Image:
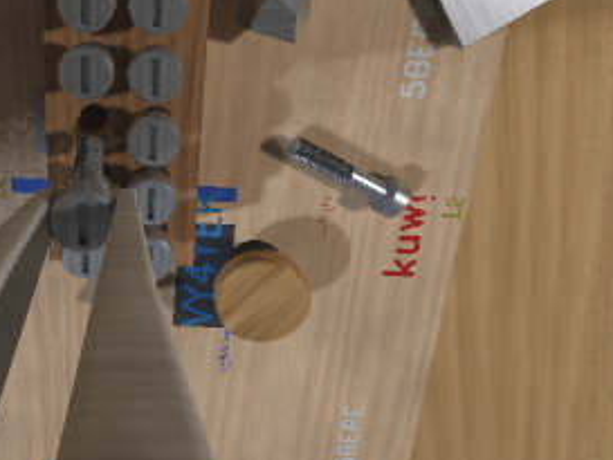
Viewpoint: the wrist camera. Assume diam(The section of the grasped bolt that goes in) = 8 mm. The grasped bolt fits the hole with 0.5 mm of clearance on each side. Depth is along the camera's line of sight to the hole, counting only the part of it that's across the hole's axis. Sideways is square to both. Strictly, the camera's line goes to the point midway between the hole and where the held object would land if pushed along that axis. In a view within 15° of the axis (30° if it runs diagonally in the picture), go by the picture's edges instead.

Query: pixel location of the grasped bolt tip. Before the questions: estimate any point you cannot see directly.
(90, 147)

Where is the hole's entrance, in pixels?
(93, 119)

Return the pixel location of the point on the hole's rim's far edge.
(88, 132)

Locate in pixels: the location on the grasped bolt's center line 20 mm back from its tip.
(87, 175)

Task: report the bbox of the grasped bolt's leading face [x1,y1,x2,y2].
[77, 135, 103, 159]

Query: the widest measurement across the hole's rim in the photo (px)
30

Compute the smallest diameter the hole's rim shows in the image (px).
27

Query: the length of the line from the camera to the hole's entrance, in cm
17.3 cm

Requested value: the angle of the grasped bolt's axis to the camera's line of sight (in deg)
21

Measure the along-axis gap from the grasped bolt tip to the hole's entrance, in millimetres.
10.0

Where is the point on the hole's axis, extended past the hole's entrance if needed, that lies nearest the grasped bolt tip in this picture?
(88, 130)

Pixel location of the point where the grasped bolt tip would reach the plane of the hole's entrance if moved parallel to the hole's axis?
(94, 135)

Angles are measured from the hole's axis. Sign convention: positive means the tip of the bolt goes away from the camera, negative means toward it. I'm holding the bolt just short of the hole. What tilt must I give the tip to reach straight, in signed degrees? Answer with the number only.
-2

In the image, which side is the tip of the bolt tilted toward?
Left

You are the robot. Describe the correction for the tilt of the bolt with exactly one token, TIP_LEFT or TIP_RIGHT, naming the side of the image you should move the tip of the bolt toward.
TIP_RIGHT

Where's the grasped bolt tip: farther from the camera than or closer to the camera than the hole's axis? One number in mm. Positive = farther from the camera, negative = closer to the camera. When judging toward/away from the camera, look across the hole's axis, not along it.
+4.9

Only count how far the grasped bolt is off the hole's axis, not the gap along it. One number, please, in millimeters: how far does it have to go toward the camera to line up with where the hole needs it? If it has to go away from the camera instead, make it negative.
+4.9 mm
